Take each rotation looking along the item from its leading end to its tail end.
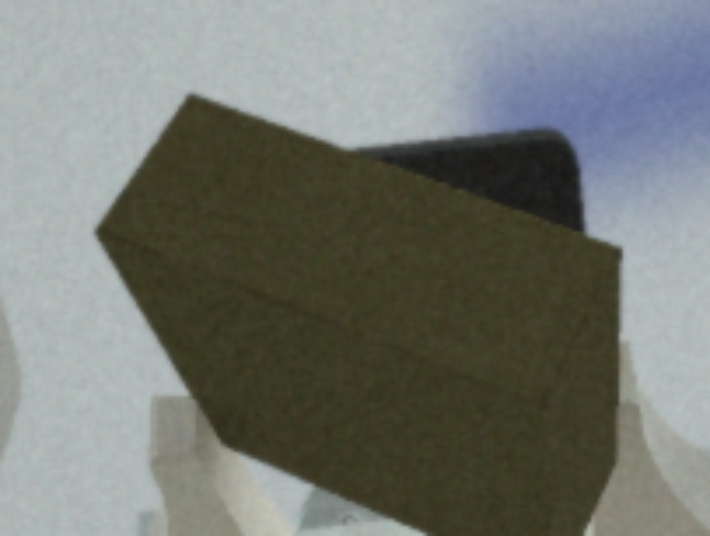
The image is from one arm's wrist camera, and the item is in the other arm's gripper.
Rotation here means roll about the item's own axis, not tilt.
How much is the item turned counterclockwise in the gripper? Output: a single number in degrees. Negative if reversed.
-31
